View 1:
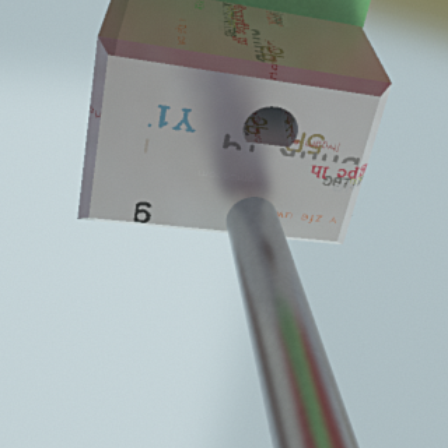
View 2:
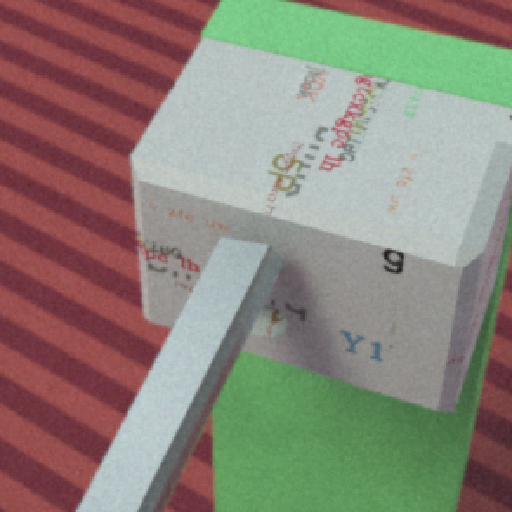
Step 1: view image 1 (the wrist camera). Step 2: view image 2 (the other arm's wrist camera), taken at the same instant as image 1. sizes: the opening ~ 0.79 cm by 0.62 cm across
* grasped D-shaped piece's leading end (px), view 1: (251, 219)
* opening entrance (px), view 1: (270, 130)
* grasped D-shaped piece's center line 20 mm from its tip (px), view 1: (274, 299)
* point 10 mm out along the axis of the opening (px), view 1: (277, 168)
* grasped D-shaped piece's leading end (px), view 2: (251, 252)
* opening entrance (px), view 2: (256, 314)
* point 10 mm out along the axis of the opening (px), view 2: (226, 378)
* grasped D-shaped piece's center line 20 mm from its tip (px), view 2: (176, 400)
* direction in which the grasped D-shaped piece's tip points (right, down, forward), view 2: [0.44, -0.72, 0.53]
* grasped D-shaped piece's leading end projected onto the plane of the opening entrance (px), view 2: (258, 238)
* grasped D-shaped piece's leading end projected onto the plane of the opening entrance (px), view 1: (251, 210)

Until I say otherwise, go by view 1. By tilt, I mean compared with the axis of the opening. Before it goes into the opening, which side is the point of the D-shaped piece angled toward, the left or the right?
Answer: It's angled toward the left.

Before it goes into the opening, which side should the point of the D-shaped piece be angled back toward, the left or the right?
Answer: It should be angled back toward the right.

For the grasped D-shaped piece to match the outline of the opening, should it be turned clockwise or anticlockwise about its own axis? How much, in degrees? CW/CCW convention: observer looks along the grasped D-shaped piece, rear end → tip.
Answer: clockwise, 16 deg

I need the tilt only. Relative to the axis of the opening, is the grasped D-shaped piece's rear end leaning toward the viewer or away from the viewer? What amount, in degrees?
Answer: toward, 7 deg

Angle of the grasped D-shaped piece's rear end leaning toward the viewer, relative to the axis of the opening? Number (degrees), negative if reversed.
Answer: 7

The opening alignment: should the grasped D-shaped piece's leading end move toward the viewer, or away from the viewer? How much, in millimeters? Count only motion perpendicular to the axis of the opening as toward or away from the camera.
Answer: toward, 13 mm

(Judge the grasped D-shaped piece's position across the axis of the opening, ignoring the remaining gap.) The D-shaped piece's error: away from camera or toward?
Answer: Away from the camera.

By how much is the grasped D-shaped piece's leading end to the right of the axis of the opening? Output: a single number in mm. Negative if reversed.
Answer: -4

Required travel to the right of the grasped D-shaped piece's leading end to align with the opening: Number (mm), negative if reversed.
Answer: 4
